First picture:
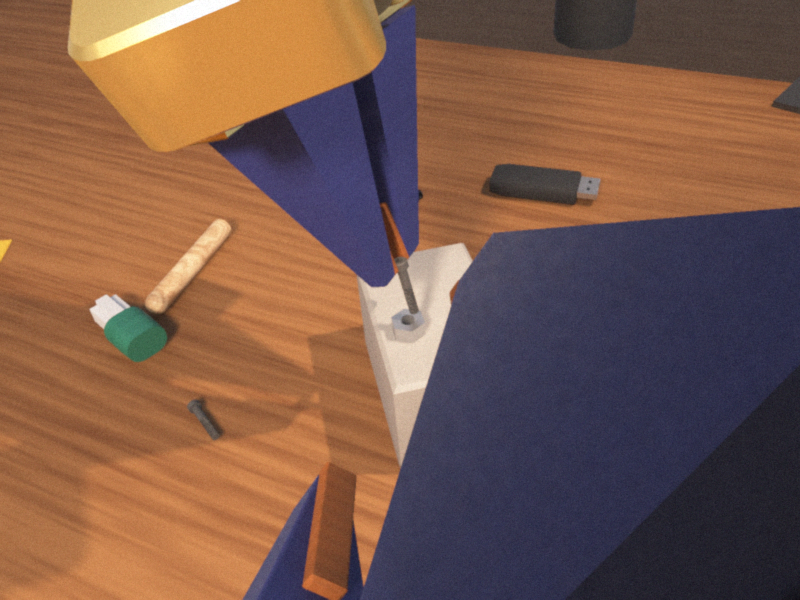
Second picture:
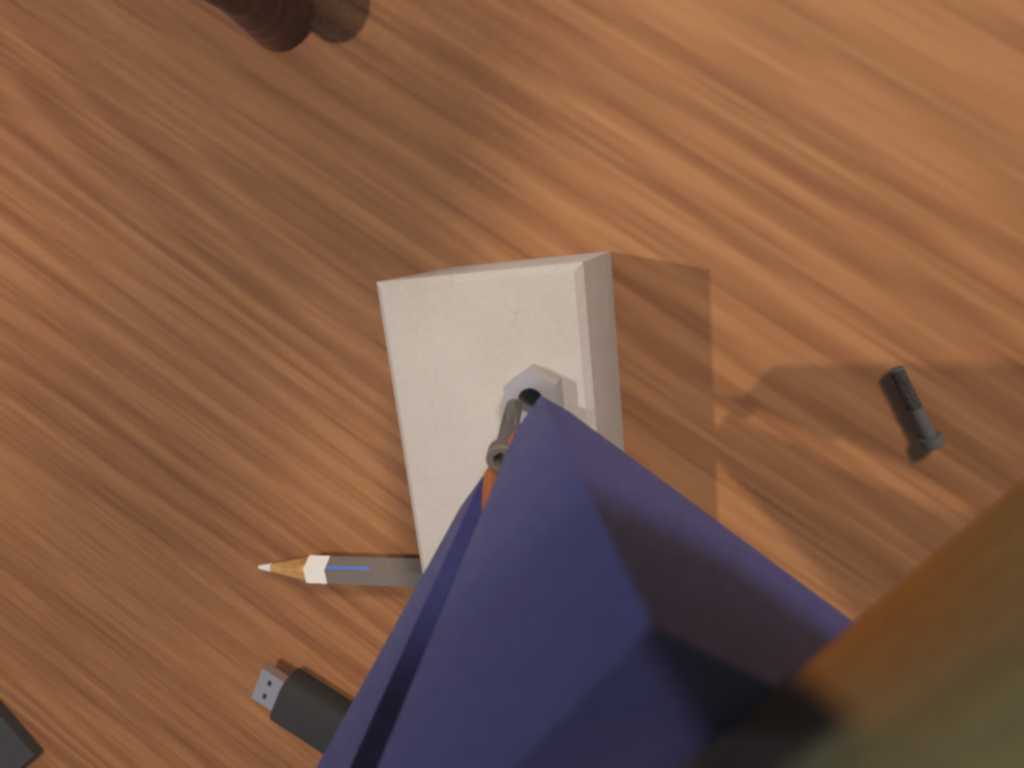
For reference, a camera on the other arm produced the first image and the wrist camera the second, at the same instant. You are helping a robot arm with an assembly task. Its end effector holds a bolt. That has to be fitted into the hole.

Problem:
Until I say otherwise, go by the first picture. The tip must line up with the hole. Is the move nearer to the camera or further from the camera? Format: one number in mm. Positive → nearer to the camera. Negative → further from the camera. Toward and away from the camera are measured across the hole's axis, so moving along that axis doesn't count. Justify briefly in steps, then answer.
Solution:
The first picture: tip at [414, 311], hole at [408, 319]
The second picture: tip at [514, 406], hole at [530, 400]
Let g be the gap along the axis, d the offset away from the first picture's camera, and s the offset to the right in the first picture
s ≈ 2.1 mm
In the first picture it looks 2.3 mm out along the axis: 0.73 g + 0.68 d = 2.3
In the second picture it looks -1.5 mm across the axis (right is positive): 0.57 d - 0.82 s = -1.5
Solving: g = 2.8 mm, d = 0.4 mm
=> 0.4
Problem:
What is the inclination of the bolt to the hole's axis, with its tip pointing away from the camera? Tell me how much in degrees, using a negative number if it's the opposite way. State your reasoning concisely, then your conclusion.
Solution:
If it were straight, the bolt would be seen about 48° from end-on
It's seen about 55° from end-on
Its back end leans 55 - 48 = 7° further from the camera, so its tip points nearer to the camera
=> -7
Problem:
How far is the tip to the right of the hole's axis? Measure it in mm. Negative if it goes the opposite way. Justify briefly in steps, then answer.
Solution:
Tip at [414, 311], hole at [408, 319]
Gap along the axis ≈ 2.7 mm
Pushed straight in, it lands at [414, 318]
Its miss has a component of 7.0 px to the right
Scale that way ≈ 3.27 px/mm
Offset = 7.0 / 3.27 = 2.1 mm
=> 2.1
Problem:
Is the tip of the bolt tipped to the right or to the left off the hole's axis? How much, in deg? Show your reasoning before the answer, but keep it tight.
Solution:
Tip at [414, 311]
10 mm back along its center line: [406, 285]
If it were straight, that would be at [412, 286]
The difference has a component of 6.1 px to the left
At about 3.39 px/mm, that's 6.1 / 3.39 = 1.8 mm
Its back end leans asin(1.8 / 10) = 10° that way, so its tip points to the right
=> 10° right
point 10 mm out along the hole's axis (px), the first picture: [406, 295]
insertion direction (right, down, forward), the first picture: [0.06, 0.75, 0.66]
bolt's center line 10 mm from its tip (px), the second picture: [508, 432]
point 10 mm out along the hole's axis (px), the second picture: [515, 418]
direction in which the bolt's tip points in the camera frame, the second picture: [0.10, -0.38, 0.92]
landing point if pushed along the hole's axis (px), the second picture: [518, 401]
